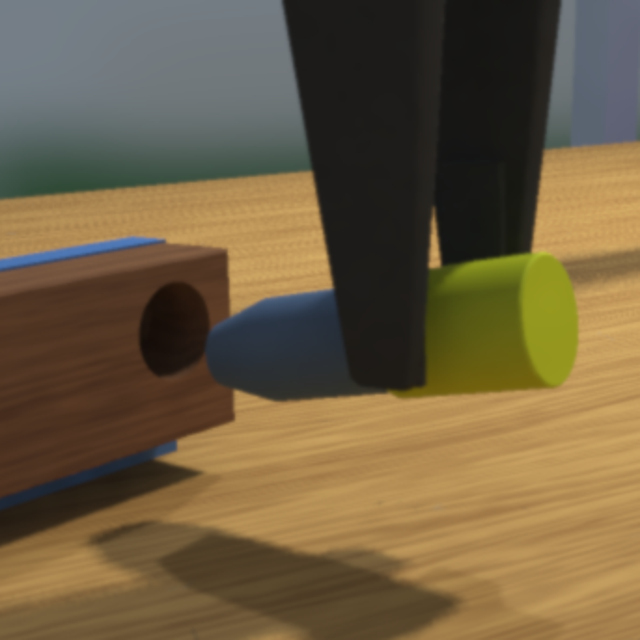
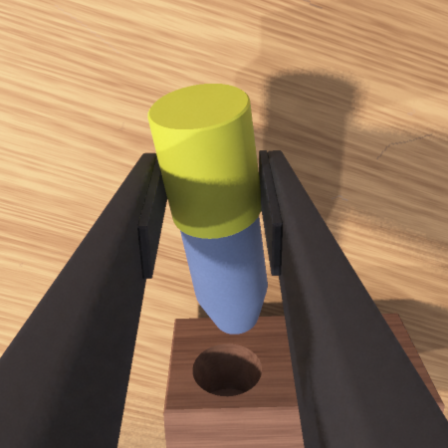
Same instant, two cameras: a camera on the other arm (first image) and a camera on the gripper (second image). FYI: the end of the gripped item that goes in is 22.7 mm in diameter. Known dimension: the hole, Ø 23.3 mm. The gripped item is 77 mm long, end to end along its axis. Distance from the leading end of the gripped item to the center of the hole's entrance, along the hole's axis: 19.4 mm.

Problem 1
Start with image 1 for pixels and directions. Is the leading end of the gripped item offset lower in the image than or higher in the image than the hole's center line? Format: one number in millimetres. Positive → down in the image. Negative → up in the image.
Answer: 3.5
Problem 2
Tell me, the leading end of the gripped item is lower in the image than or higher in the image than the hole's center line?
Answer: Lower
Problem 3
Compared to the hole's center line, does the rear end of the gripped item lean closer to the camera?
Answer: No
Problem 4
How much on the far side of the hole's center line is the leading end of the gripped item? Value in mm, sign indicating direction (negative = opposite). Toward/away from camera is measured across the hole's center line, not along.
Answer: -2.5
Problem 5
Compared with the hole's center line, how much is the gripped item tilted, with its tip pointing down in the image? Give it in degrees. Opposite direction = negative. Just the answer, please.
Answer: 12
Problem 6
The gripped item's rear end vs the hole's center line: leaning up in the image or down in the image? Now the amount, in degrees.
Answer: Up, 12°
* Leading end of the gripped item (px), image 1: [226, 354]
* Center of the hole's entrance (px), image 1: [175, 331]
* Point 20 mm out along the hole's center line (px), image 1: [237, 340]
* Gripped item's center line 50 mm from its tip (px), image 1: [424, 333]
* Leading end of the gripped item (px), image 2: [236, 315]
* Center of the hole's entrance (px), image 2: [227, 368]
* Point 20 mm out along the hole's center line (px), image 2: [226, 320]
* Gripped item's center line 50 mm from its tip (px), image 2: [214, 192]
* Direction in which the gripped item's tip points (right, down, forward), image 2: [0.13, 0.83, 0.54]
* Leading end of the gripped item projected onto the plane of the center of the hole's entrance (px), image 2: [237, 362]
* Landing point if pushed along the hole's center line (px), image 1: [165, 344]
